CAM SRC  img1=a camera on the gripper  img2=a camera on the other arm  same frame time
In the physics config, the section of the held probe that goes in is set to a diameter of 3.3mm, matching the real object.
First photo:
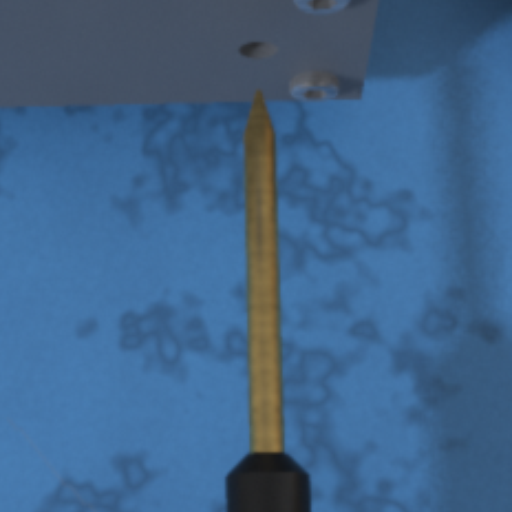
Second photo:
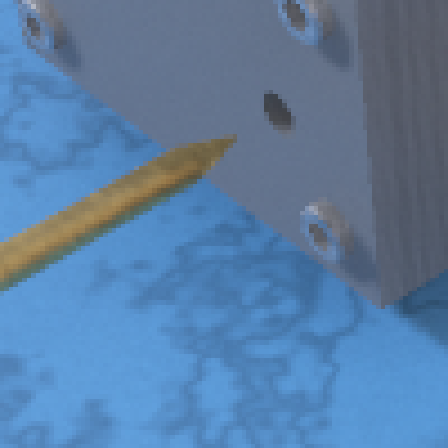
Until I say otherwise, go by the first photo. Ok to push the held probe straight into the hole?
Yes. It's lined up and straight, so guide it straight in.
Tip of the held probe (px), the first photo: [258, 90]
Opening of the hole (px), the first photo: [258, 50]
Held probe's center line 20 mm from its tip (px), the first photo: [263, 281]
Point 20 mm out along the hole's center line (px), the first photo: [261, 237]
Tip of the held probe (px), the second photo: [235, 138]
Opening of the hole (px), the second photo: [278, 114]
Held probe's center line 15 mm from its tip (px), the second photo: [82, 223]
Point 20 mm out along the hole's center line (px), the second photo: [76, 226]
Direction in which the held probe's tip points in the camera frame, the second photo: [0.73, -0.50, 0.46]
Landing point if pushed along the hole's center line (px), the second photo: [278, 114]
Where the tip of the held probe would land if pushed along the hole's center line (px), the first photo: [257, 50]
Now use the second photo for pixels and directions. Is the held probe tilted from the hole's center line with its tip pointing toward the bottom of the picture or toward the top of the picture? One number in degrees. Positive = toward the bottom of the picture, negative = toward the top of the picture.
-0.3
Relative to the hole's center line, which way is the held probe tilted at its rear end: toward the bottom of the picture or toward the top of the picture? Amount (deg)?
Down, 0.3°
